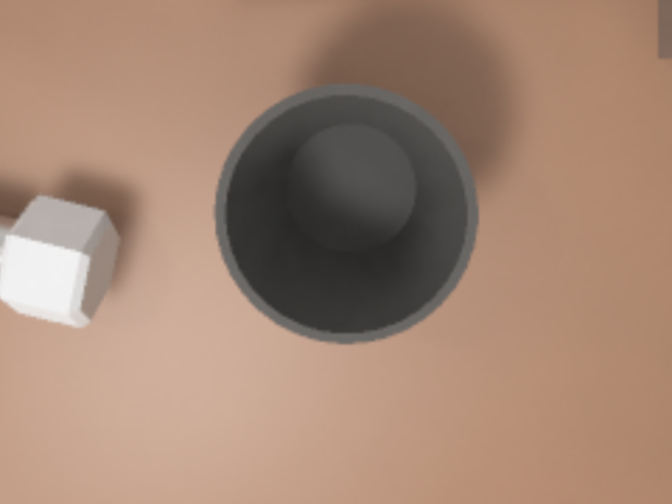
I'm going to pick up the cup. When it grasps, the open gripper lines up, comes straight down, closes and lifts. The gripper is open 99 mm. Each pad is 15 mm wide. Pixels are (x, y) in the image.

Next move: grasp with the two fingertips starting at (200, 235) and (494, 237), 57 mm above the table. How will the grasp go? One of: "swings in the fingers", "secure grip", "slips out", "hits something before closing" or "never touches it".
secure grip
